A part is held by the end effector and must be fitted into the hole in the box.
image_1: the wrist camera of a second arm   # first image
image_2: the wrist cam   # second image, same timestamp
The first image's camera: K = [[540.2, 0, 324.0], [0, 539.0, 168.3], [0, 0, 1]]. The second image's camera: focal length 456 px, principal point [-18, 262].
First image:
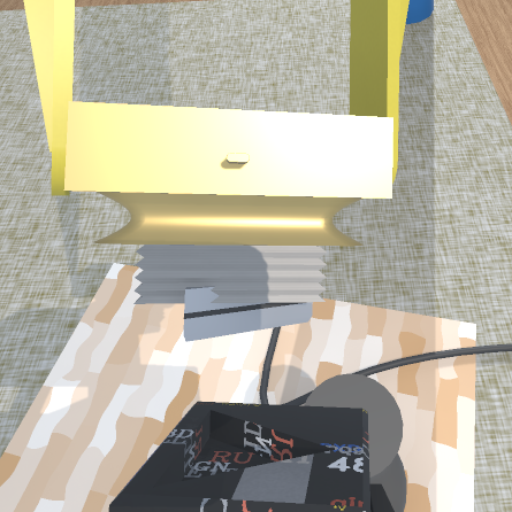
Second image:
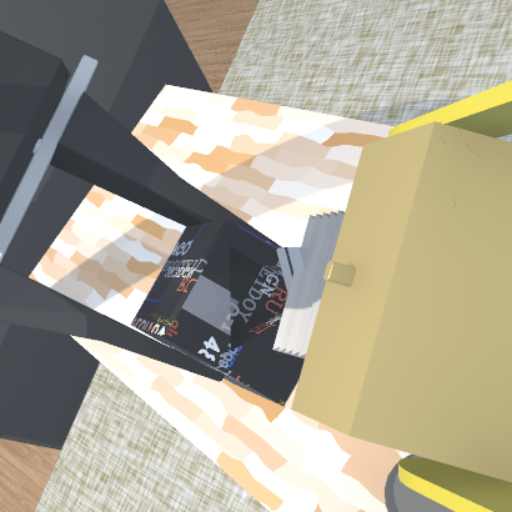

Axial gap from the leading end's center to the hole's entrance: 25.1 mm
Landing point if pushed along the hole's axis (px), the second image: [262, 290]
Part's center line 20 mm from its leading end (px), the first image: [234, 228]

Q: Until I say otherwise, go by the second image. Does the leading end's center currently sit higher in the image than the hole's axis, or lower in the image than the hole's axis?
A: Higher

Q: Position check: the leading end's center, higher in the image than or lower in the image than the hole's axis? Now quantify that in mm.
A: 1.7 mm higher
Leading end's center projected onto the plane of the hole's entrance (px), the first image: [227, 446]
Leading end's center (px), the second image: [319, 294]
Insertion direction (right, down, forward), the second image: [0.00, 0.02, 1.00]
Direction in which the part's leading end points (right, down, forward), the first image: [-0.02, 1.00, -0.06]
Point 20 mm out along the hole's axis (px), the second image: [306, 299]

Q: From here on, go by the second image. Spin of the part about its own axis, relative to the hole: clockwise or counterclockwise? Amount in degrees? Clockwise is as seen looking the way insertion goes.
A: 14° counterclockwise

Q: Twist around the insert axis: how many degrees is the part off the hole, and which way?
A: 14°, counterclockwise

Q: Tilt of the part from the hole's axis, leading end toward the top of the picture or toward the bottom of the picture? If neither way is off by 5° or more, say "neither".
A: neither

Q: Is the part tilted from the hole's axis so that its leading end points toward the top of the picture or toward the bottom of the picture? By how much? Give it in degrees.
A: 0°
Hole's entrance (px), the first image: [235, 444]
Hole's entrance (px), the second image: [262, 295]
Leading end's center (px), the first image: [231, 323]
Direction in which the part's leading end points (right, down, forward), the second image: [0.01, 0.02, 1.00]
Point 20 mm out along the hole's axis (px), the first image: [238, 347]
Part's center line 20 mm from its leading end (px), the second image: [384, 298]

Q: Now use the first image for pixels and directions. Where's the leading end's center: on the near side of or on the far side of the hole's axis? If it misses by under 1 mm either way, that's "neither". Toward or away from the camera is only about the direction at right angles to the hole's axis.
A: neither
